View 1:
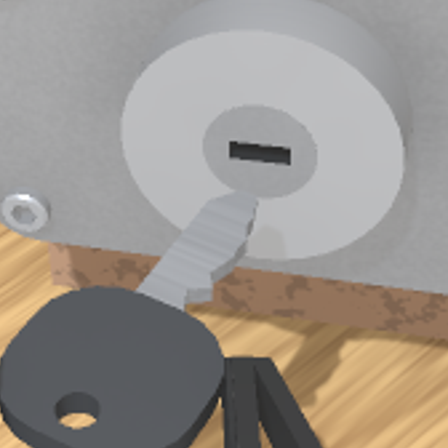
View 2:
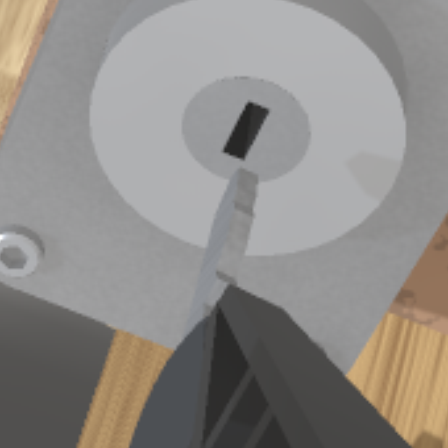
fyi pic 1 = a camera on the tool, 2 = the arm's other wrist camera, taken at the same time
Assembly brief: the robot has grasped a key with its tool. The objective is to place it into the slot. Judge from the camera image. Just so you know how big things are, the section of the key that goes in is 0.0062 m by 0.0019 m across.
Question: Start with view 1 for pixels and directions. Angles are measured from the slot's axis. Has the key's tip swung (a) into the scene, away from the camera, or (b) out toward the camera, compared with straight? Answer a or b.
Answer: b

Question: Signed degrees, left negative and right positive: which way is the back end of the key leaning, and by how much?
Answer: -16°

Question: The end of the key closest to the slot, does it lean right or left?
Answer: It leans right.

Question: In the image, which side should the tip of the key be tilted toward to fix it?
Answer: Left

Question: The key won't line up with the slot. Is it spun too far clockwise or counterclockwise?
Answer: It's spun 4° too far clockwise.

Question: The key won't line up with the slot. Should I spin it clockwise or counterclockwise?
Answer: Spin it 4° counterclockwise.
